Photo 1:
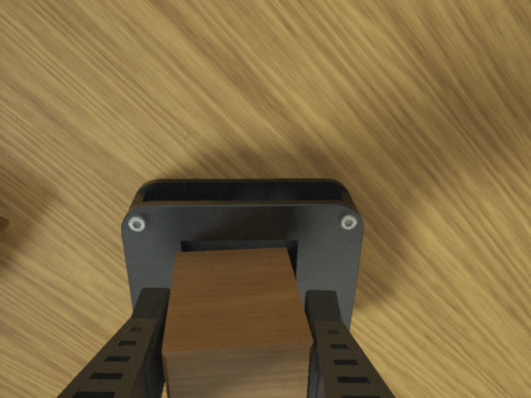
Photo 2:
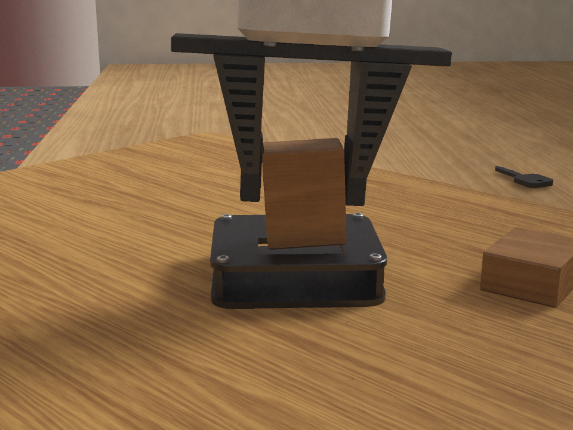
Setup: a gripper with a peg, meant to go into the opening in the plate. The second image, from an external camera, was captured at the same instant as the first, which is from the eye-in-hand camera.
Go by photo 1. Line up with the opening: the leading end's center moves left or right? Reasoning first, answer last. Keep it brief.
Leading end at (232, 272), opening at (240, 268)
Gap along the axis ≈ 2.3 mm
Pushed straight in, it lands at (232, 268)
Its miss has a component of 7.7 px left
Scale that way ≈ 3.17 px/mm
Offset = 7.7 / 3.17 = 2.4 mm
Answer: Right
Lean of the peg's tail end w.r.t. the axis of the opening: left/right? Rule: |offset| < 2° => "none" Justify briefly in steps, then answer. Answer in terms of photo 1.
Leading end at (232, 272)
30 mm back along its center line: (236, 341)
If it were straight, that would be at (230, 344)
The difference has a component of 6.7 px right
At about 4.01 px/mm, that's 6.7 / 4.01 = 1.7 mm
Its tail end leans asin(1.7 / 30) = 3° that way, so its leading end points left
Answer: Right
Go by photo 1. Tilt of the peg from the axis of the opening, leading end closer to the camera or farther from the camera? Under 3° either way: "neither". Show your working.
If it were straight, the peg would be seen about 36° from end-on
It's seen about 34° from end-on
Its tail end leans 36 - 34 = 2° closer to the camera, so its leading end points farther from the camera
Answer: neither
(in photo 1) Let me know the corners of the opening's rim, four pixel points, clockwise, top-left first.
(180, 240), (298, 239), (295, 293), (184, 295)
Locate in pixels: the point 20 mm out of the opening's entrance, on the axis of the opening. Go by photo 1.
(239, 311)
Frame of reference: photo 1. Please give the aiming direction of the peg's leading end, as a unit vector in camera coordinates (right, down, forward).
[-0.10, -0.42, 0.90]
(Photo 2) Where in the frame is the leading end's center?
(305, 240)
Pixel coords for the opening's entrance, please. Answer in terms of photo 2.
(300, 245)
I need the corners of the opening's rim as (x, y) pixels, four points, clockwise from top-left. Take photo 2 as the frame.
(257, 237), (339, 236), (344, 253), (258, 254)
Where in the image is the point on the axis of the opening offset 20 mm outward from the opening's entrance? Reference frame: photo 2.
(300, 200)
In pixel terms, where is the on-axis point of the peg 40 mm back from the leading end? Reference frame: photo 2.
(301, 150)
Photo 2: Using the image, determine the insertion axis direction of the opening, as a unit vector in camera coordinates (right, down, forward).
[0.00, 0.95, 0.31]
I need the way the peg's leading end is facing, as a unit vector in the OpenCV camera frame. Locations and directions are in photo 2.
[0.05, 0.94, 0.34]
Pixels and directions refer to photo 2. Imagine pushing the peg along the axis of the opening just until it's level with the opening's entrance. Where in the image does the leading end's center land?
(305, 245)
